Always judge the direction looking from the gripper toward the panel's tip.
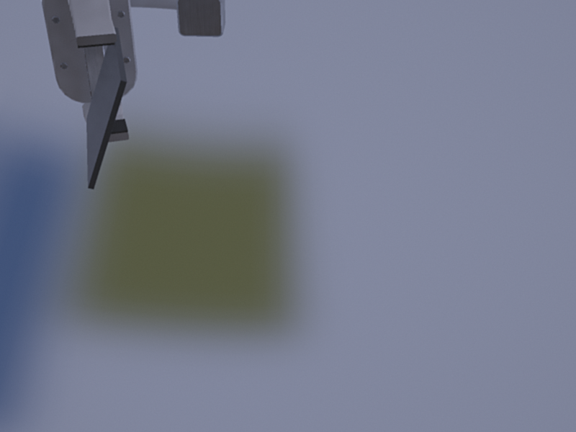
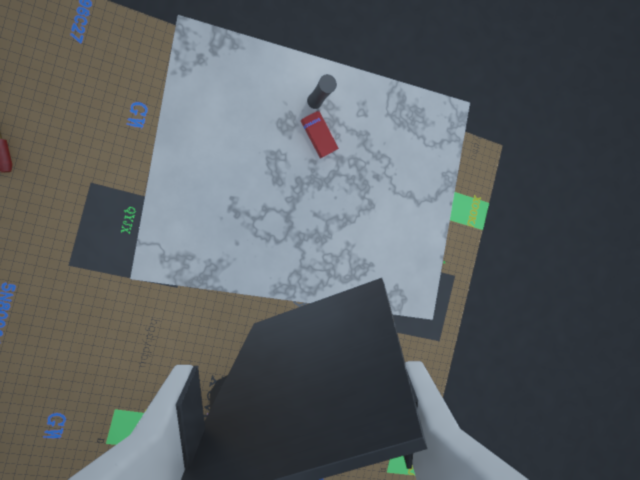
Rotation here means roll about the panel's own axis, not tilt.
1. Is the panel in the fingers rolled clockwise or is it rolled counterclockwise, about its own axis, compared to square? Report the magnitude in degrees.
Counterclockwise, 22°
